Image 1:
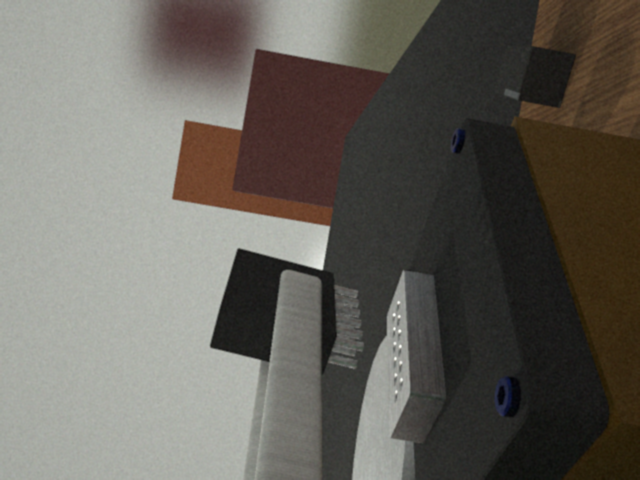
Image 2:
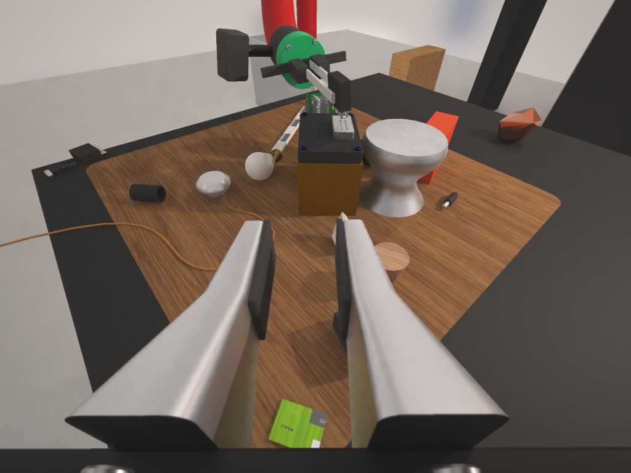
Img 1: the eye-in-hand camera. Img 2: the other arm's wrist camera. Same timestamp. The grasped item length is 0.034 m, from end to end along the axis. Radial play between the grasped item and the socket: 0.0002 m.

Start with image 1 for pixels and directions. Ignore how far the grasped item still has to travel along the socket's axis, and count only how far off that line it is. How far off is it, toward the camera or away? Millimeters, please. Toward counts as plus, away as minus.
+2 mm
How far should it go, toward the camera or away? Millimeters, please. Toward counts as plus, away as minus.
-2 mm
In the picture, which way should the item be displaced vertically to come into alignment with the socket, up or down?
Down
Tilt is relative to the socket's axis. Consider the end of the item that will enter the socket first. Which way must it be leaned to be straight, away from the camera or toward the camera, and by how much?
Toward the camera, 4°
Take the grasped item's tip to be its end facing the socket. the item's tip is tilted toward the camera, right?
no
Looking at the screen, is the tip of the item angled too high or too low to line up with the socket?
Too low
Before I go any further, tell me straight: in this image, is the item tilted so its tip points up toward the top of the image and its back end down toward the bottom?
No
